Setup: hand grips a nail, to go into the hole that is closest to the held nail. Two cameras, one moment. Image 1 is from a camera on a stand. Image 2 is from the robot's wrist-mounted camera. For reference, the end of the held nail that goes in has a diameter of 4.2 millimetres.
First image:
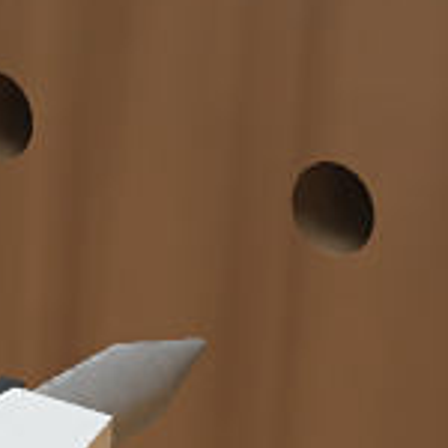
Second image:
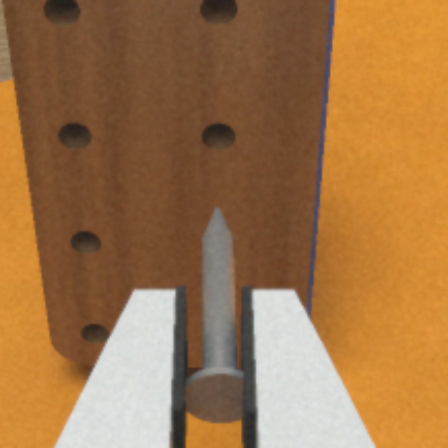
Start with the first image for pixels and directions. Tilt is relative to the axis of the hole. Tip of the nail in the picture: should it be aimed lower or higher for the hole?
lower
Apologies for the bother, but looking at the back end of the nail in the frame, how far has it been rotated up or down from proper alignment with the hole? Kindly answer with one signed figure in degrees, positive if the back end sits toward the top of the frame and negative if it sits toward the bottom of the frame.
-2°
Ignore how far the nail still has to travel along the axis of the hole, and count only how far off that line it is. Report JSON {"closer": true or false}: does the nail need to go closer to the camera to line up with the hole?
{"closer": true}
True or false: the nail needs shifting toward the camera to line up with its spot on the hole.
True
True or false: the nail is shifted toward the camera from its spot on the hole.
False
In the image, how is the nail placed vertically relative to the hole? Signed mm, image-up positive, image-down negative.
-3.1 mm
